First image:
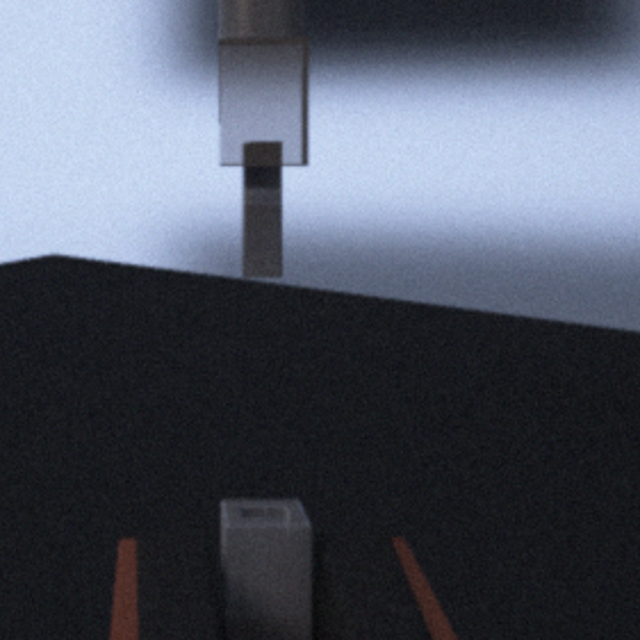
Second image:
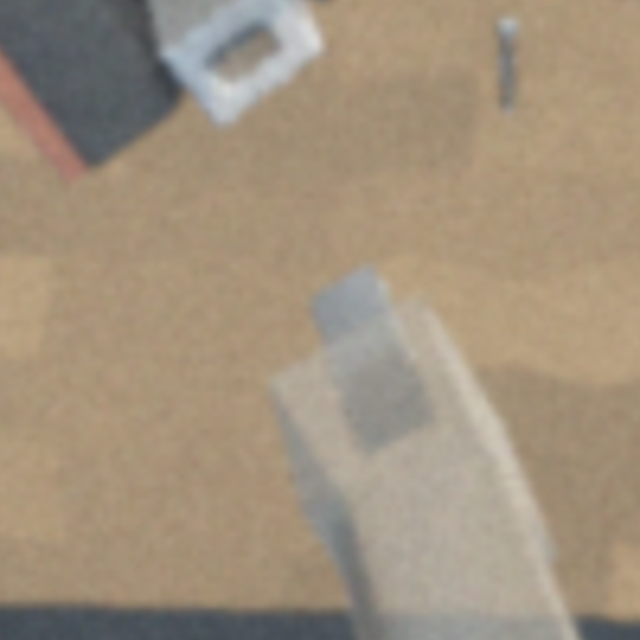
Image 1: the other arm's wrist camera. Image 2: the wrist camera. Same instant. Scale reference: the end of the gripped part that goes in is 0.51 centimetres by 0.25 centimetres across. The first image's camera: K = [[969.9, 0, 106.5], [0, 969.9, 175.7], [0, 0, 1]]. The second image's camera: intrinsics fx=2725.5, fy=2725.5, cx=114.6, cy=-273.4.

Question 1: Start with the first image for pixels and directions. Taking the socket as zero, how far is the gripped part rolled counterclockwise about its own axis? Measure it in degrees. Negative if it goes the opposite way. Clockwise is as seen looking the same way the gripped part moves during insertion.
-6
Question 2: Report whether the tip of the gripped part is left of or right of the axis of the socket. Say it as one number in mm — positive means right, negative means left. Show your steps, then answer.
Tip at (262, 276), socket at (264, 511)
Gap along the axis ≈ 27.9 mm
Pushed straight in, it lands at (262, 484)
Its miss has a component of 1.8 px left
Scale that way ≈ 7.87 px/mm
Offset = 1.8 / 7.87 = 0.2 mm
Answer: -0.2
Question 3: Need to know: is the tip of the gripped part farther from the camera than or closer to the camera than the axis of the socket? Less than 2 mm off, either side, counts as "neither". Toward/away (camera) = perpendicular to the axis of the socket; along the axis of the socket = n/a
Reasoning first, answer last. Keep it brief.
The first image: tip at (262, 276), socket at (264, 511)
The second image: tip at (347, 294), socket at (243, 55)
Let g be the gap along the axis, d the offset away from the first image's camera, and s the offset to the right in the first image
s ≈ -0.2 mm
In the first image it looks 29.0 mm out along the axis: 0.92 g + 0.4 d = 29.0
In the second image it looks 17.4 mm out along the axis: 0.35 g + 0.92 d + 0.2 s = 17.4
Solving: g = 27.9 mm, d = 8.3 mm
Answer: farther
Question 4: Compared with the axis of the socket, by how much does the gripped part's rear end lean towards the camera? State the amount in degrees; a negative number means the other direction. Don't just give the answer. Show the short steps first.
If it were straight, the gripped part would be seen about 80° from end-on
It's seen about 82° from end-on
Its rear end leans 82 - 80 = 2° farther from the camera, so its tip points closer to the camera
Answer: -2
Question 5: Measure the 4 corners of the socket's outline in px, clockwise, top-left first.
(239, 506), (285, 505), (289, 516), (242, 516)
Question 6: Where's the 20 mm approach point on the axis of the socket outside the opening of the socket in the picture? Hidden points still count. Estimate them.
(264, 353)
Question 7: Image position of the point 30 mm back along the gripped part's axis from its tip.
(262, 46)
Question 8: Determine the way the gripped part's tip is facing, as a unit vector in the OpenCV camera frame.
[0.01, 1.00, 0.04]
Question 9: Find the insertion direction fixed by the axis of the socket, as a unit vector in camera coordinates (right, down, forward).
[0.01, 1.00, 0.08]
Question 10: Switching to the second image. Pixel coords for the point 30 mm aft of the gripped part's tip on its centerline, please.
(428, 529)
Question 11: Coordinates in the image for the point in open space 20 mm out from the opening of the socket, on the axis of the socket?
(272, 150)
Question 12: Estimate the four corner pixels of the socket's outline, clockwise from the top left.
(201, 62), (261, 17), (285, 48), (225, 92)
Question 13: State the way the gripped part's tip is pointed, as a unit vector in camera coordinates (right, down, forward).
[-0.07, -0.25, 0.97]
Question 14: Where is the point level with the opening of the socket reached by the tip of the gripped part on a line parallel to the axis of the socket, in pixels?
(297, 143)
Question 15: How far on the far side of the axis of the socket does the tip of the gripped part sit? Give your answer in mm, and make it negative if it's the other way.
8.3
